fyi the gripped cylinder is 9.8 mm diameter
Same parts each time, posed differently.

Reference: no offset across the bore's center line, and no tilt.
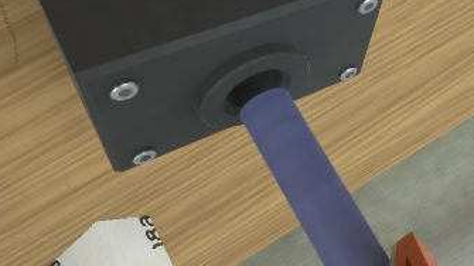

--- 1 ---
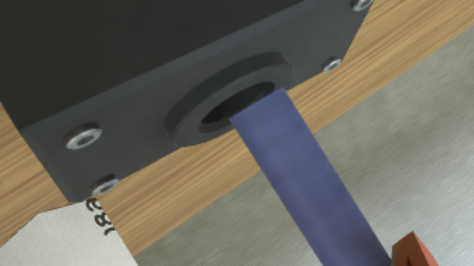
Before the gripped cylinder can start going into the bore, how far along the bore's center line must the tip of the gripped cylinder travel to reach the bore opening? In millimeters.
1.3 mm

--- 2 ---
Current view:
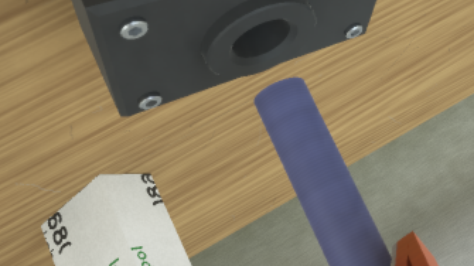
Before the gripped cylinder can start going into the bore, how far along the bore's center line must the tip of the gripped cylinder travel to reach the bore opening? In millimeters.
10.5 mm

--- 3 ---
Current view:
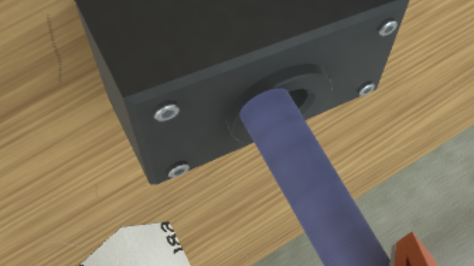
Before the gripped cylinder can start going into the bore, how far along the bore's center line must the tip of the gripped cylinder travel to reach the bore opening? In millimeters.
0.7 mm

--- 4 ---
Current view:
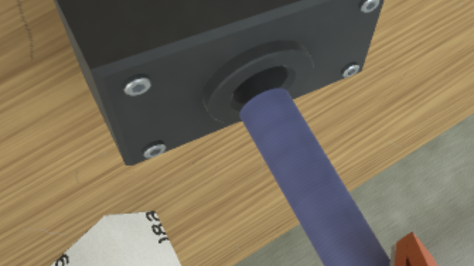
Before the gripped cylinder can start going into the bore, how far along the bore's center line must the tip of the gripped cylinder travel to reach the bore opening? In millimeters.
4.7 mm

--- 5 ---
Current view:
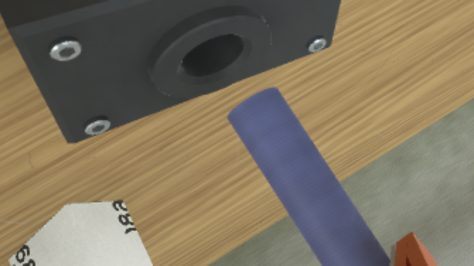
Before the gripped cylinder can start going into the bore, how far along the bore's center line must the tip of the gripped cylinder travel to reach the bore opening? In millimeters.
11.5 mm

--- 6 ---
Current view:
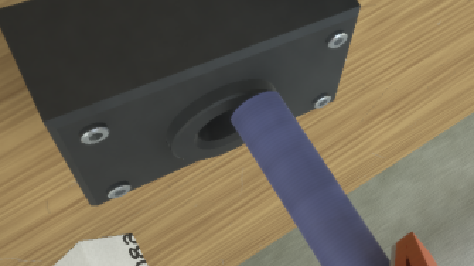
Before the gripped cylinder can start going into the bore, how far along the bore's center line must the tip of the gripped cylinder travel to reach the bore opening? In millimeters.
2.1 mm

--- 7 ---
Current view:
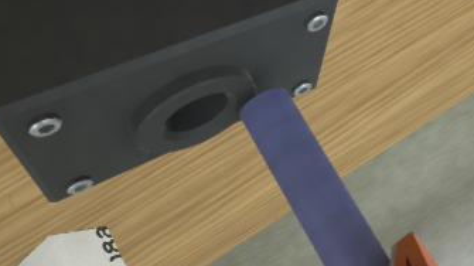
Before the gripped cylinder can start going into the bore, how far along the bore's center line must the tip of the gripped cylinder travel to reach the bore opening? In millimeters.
2.3 mm
